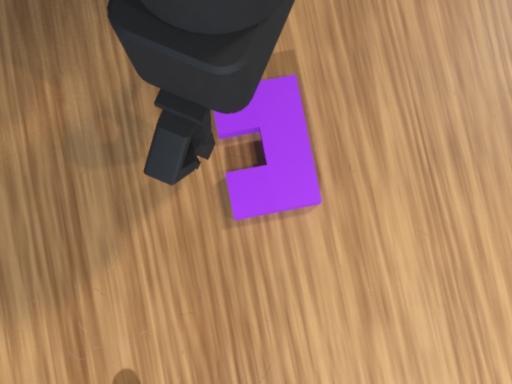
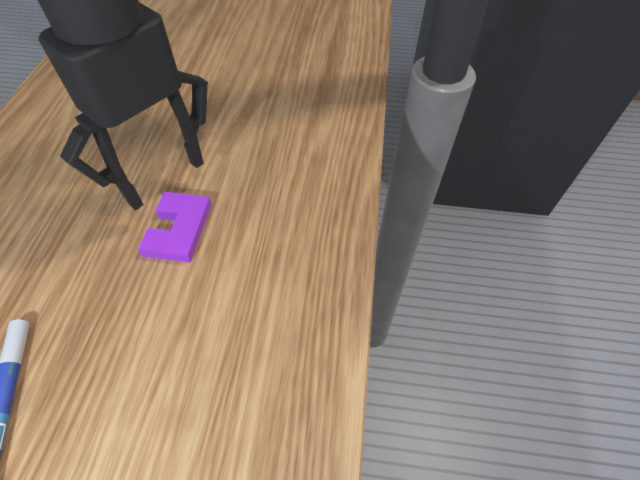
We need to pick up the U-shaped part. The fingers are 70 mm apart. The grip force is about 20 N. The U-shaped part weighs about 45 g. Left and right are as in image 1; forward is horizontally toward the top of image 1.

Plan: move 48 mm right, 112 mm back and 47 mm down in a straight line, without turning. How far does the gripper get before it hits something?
About 56 mm
